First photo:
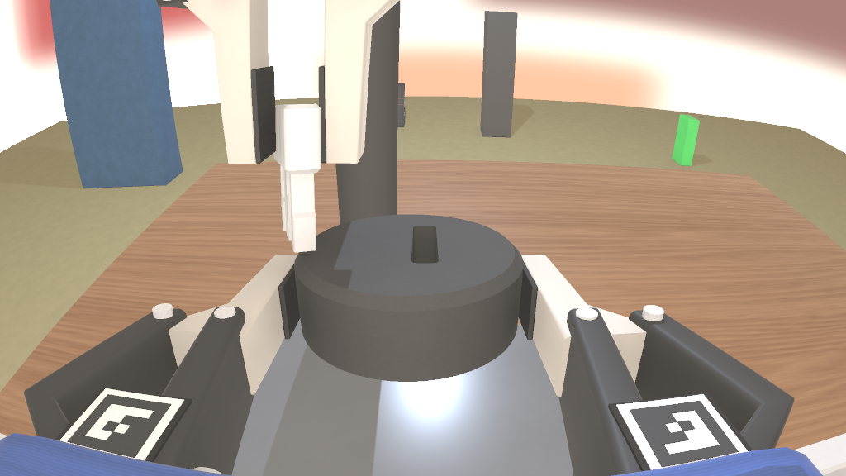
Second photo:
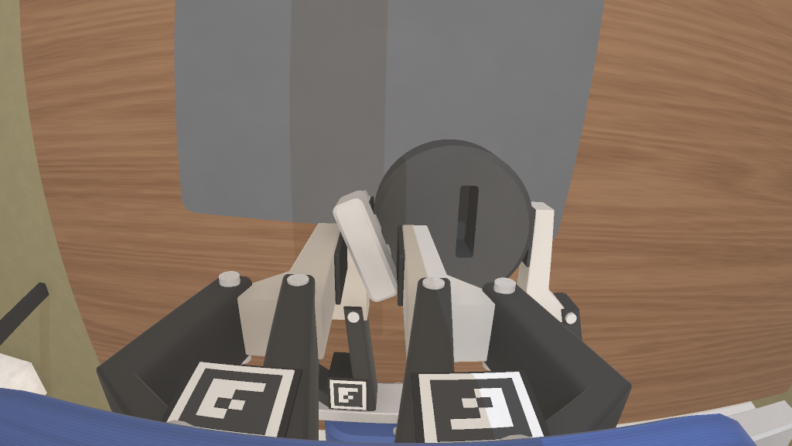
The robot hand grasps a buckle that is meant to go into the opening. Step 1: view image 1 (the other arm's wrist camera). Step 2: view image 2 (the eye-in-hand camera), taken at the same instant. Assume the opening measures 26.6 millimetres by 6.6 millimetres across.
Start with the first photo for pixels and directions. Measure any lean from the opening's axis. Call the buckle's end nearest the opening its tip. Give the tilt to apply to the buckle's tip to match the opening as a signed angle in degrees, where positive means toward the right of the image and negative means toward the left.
+1.8°
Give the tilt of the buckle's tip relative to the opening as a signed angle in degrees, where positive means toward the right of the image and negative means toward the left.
-1.8°
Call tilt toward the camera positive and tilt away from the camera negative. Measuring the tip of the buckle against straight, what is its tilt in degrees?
+4.3°
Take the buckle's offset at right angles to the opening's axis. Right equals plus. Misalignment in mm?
-33.4 mm
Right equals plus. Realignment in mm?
33.4 mm
